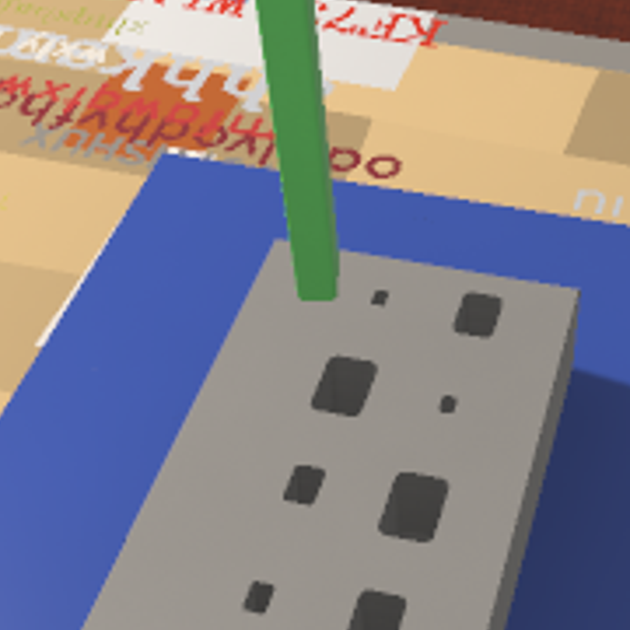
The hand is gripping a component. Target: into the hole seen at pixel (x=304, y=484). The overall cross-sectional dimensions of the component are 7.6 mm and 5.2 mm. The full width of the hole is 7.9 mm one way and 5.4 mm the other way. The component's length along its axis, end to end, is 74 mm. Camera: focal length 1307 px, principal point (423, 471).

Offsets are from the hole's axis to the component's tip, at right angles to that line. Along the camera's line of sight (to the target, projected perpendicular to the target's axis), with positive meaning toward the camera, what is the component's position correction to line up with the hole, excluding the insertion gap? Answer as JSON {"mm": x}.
{"mm": -8.2}
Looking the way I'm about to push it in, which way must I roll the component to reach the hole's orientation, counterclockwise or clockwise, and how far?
Clockwise, 14°.
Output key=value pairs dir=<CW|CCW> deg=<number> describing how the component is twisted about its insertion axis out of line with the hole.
dir=CCW deg=14
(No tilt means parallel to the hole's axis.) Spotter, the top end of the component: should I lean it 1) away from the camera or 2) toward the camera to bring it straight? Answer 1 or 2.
1
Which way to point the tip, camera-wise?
Toward the camera.
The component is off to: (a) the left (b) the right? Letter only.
b
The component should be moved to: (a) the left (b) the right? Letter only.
a
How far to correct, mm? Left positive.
5.5 mm
